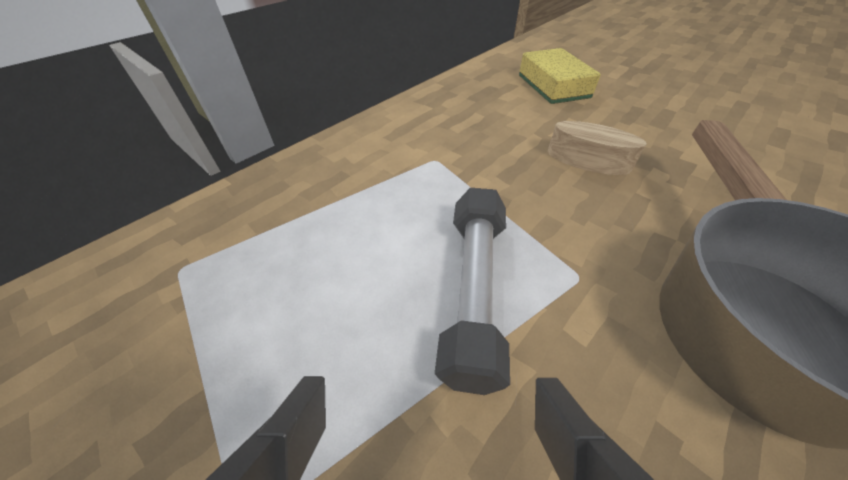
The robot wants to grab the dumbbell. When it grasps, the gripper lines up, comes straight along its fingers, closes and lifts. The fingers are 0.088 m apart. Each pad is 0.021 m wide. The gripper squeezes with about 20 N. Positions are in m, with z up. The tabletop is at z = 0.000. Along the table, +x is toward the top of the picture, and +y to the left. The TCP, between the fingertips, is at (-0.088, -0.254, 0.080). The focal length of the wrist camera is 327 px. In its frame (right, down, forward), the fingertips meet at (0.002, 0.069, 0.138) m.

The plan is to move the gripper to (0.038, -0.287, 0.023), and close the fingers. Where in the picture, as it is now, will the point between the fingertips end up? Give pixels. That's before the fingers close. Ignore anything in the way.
(468, 255)

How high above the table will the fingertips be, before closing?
0.023 m

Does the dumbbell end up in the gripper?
Yes

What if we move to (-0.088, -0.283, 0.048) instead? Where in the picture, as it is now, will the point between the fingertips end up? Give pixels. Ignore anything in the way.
(487, 423)

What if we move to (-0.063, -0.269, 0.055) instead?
(457, 366)
